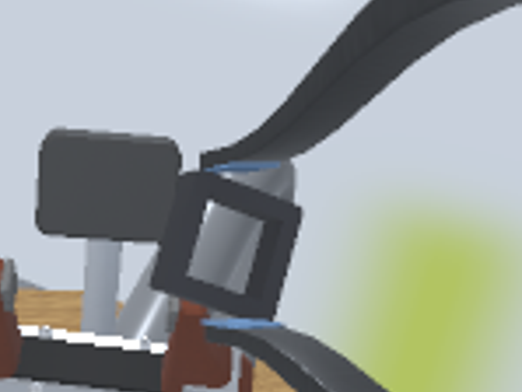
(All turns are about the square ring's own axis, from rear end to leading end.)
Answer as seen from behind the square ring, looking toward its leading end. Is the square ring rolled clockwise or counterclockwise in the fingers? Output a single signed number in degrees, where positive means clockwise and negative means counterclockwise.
19
